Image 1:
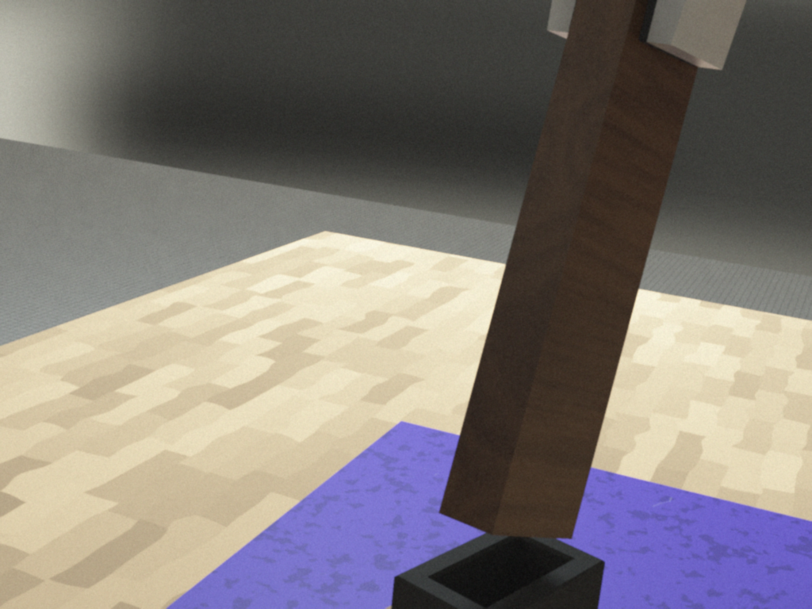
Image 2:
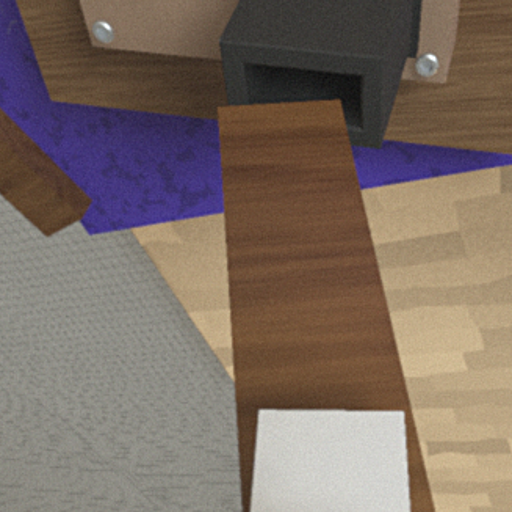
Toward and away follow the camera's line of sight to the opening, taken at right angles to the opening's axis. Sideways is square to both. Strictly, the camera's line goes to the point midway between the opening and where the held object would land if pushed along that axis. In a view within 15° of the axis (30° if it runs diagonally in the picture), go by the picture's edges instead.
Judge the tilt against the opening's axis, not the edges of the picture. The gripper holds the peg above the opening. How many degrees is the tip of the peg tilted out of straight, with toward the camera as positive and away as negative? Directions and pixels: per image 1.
+18°

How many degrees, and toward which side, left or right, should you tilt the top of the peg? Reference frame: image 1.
8 degrees, left

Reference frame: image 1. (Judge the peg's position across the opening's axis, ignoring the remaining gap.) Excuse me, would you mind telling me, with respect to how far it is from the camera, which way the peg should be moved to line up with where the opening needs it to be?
Farther from the camera
